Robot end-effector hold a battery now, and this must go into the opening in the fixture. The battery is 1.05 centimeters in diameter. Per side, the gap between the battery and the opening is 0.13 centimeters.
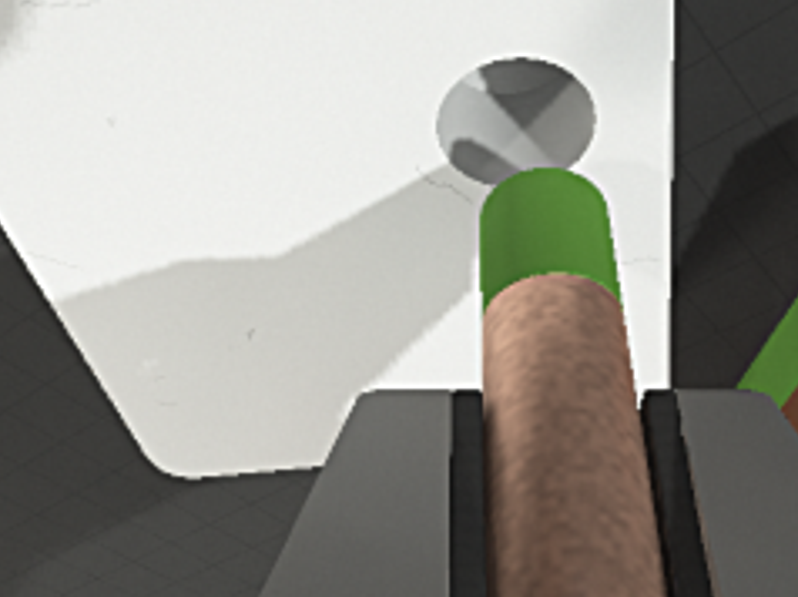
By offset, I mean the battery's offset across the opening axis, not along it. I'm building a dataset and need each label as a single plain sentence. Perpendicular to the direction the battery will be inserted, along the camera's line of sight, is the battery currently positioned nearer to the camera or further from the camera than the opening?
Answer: It is positioned further from the camera.
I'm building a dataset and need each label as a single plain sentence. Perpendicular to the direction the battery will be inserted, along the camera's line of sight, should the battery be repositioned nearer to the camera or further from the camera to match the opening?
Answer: It should be repositioned nearer to the camera.
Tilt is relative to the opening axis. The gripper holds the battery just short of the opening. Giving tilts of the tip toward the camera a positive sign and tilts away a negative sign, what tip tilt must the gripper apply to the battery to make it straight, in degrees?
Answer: +4°
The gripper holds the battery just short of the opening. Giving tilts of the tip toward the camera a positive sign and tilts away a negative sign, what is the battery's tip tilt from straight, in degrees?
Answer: -4°
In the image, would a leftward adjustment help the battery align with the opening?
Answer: Yes
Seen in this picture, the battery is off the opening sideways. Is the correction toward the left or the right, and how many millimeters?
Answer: Toward the left, 2 mm
